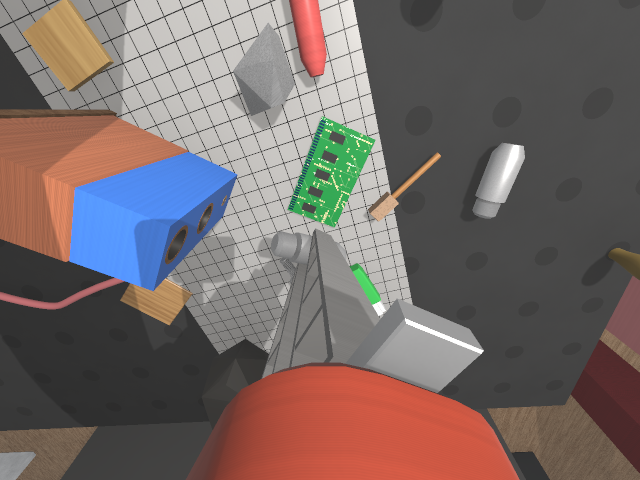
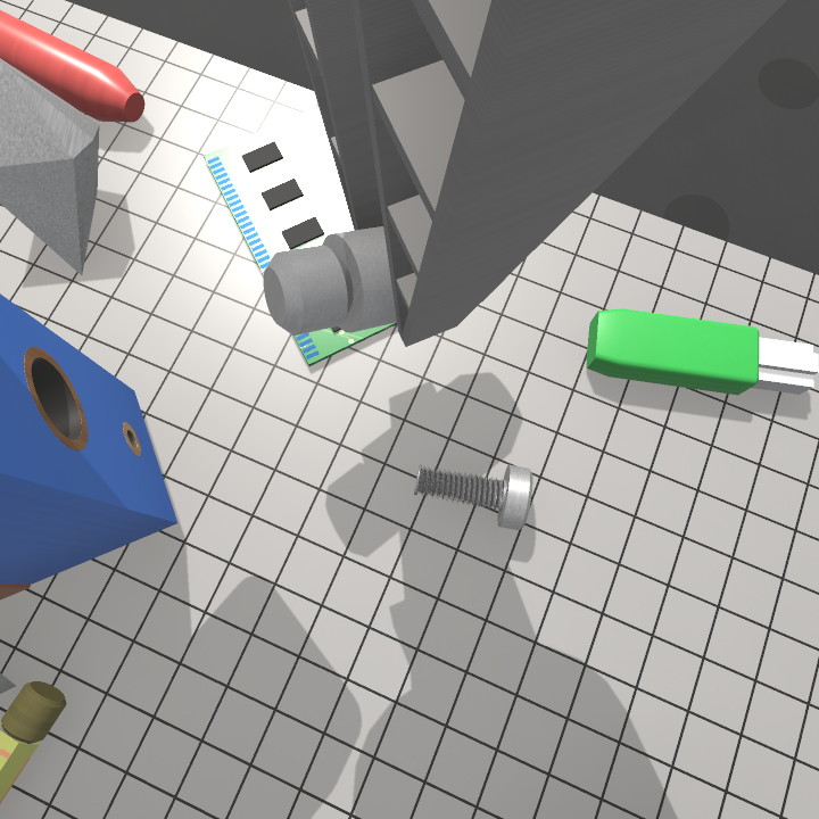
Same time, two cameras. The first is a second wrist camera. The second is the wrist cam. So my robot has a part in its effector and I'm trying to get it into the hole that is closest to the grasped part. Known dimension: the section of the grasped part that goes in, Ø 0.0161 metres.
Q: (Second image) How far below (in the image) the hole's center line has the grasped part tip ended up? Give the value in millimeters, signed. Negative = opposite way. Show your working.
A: Tip at (274, 296), hole at (57, 398)
Gap along the axis ≈ 43.4 mm
Pushed straight in, it lands at (52, 382)
Its miss has a component of 17.5 px toward the top of the picture
Scale that way ≈ 5.58 px/mm
Offset = 17.5 / 5.58 = 3.1 mm
=> -3.1
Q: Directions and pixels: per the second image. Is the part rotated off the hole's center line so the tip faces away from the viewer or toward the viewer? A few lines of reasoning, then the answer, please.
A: If it were straight, the part would be seen about 89° from end-on
It's seen about 108° from end-on
Its rear end leans 108 - 89 = 19° away from the viewer, so its tip points toward the viewer
=> toward
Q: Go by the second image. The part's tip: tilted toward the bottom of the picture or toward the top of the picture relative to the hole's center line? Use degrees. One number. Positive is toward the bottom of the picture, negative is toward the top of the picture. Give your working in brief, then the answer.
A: Tip at (274, 296)
20 mm back along its center line: (366, 279)
If it were straight, that would be at (371, 259)
The difference has a component of 16.9 px toward the bottom of the picture
At about 5.12 px/mm, that's 16.9 / 5.12 = 3.3 mm
Its rear end leans asin(3.3 / 20) = 9° that way, so its tip points toward the top of the picture
=> -9
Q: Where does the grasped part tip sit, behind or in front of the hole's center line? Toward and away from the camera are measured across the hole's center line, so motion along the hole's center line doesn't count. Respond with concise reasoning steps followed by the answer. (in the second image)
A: The second image: tip at (274, 296), hole at (57, 398)
The first image: tip at (274, 242), hole at (205, 218)
Let g be the gap along the axis, d the offset away from the second image's camera, and s the offset downward in the second image
s ≈ -3.1 mm
In the second image it looks 41.3 mm out along the axis: 0.94 g + 0.33 d = 41.3
In the first image it looks -2.8 mm across the axis (down is positive): -0.83 d + 0.56 s = -2.8
Solving: g = 43.5 mm, d = 1.3 mm
=> behind
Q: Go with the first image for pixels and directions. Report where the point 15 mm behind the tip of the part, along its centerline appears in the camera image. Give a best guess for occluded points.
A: (295, 247)
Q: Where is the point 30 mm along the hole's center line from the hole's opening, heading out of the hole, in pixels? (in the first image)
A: (252, 238)
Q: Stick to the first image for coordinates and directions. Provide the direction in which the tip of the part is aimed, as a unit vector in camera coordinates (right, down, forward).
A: [-0.83, -0.21, -0.51]
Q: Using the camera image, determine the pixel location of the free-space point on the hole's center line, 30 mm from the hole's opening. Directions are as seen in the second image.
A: (213, 338)
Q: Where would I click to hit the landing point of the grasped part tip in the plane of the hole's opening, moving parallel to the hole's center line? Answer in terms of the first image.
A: (206, 213)
